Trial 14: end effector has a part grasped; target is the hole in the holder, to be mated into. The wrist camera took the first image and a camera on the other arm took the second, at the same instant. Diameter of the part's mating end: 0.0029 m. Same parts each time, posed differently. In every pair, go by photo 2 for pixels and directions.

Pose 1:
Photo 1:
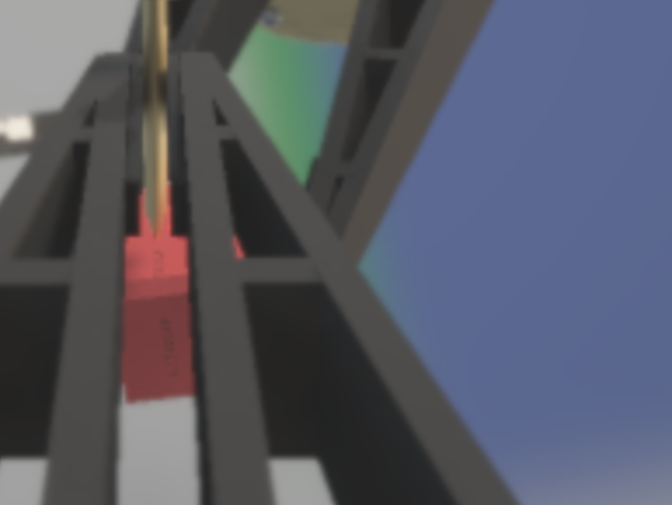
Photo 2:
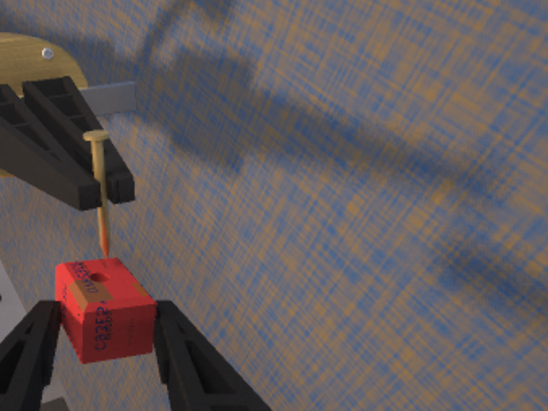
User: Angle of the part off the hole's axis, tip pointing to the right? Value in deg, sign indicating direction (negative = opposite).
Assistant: 6.9

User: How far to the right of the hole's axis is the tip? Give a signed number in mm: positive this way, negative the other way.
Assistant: 1.7

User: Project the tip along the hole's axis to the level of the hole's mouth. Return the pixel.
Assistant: [106, 266]

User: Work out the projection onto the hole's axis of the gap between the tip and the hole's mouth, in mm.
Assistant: 2.3

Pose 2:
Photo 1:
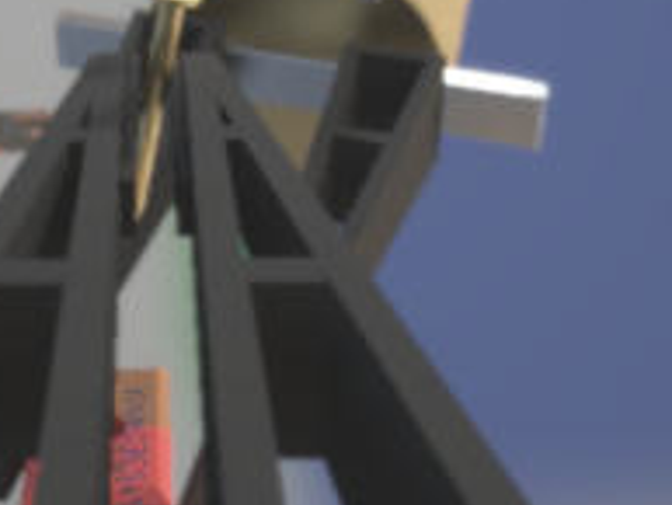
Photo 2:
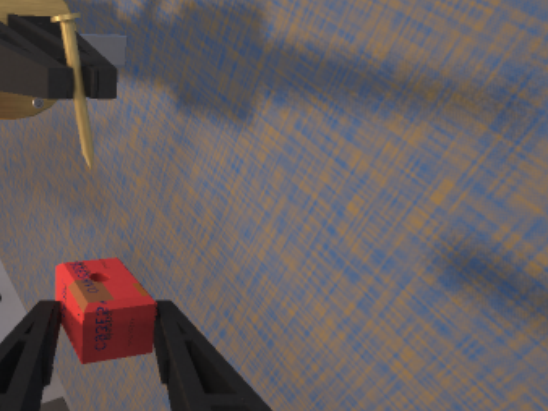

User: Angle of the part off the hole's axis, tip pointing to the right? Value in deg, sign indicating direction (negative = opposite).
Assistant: 11.1

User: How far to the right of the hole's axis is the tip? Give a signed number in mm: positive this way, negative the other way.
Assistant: -3.1

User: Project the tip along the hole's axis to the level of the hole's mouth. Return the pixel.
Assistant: [87, 278]

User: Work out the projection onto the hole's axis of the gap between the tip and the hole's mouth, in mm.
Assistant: 28.7

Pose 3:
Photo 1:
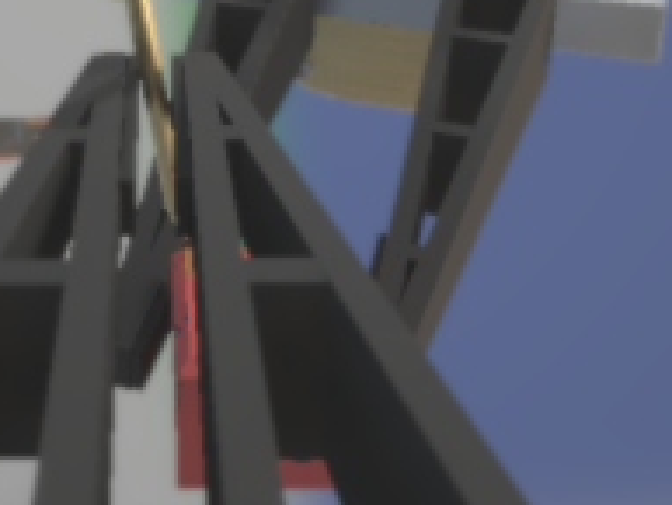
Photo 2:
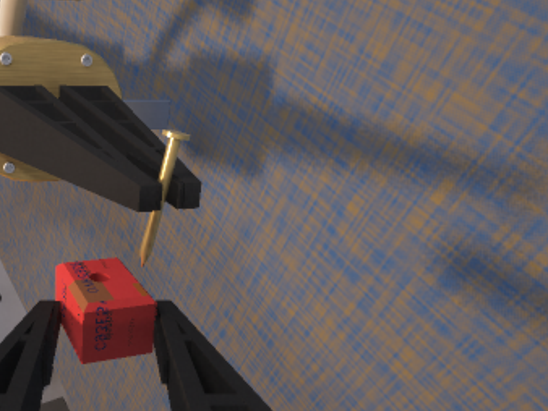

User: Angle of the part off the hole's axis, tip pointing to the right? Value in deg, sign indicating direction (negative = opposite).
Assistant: -9.5

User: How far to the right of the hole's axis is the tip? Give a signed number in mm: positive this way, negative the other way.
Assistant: 10.6

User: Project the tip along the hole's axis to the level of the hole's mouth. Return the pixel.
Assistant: [140, 284]

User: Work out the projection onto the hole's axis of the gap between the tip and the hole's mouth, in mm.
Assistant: 4.9
